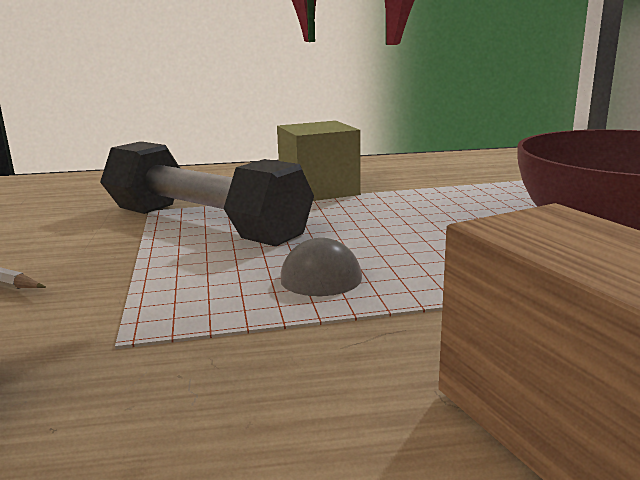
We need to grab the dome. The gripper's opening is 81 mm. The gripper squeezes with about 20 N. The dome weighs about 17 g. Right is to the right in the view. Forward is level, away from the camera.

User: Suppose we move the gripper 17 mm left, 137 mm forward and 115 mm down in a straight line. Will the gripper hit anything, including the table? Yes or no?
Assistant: Yes
